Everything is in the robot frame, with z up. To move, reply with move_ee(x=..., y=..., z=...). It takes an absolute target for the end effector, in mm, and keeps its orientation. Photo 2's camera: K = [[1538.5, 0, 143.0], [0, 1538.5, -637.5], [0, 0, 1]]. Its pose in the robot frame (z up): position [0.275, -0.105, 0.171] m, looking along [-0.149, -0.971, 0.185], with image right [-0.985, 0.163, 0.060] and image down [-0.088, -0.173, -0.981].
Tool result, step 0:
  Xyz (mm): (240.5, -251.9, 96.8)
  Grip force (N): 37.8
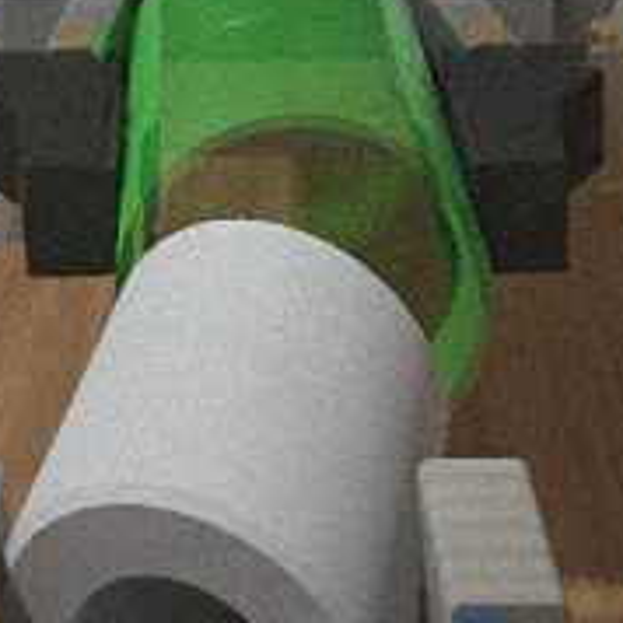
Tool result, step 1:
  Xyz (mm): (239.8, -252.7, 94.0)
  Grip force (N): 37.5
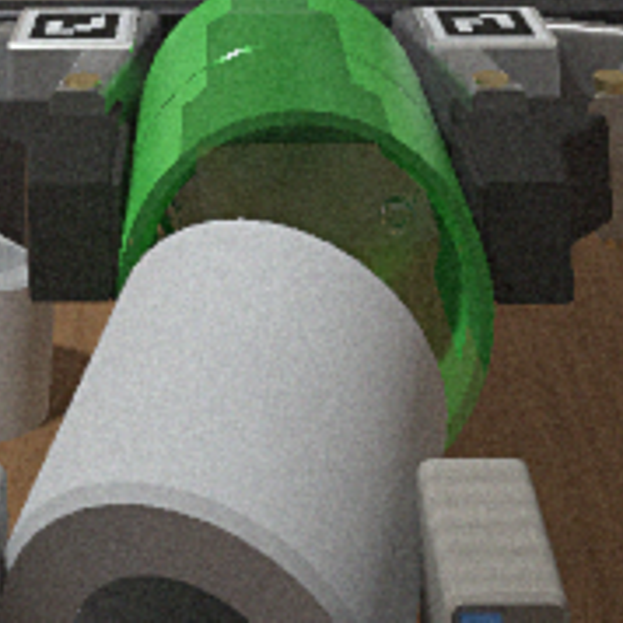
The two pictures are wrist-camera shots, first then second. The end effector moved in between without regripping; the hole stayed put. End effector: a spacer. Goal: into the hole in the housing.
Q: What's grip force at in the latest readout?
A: 37.5 N

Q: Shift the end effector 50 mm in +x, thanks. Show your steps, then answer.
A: Now at (239.8, -252.7, 94.0)
Move by (50.0, 0.0, 0.0)
x: 239.8 + 50.0 = 289.8
y: -252.7 + 0.0 = -252.7
z: 94.0 + 0.0 = 94.0
So: move_ee(x=289.8, y=-252.7, z=94.0)
